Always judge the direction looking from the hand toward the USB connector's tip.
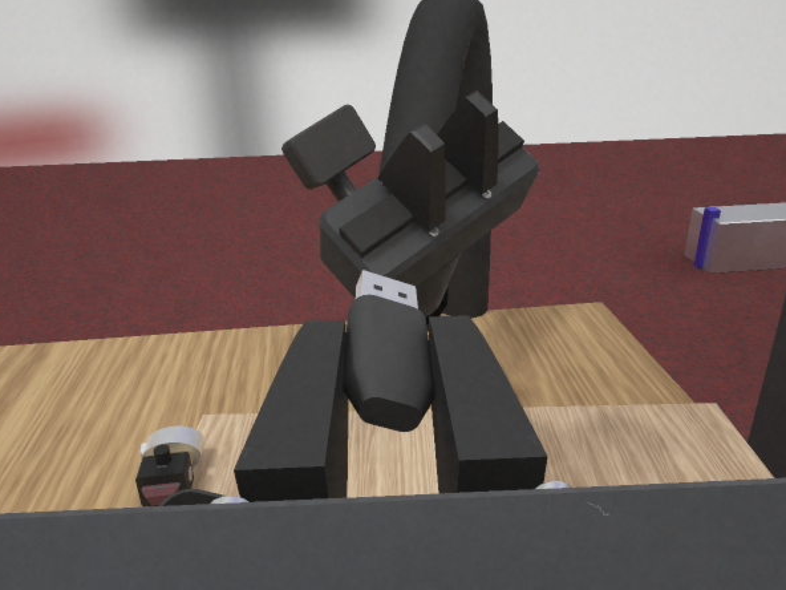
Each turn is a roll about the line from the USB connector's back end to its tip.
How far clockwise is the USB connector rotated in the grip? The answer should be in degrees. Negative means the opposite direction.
+22
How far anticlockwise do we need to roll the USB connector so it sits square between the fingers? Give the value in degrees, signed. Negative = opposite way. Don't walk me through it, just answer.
+22
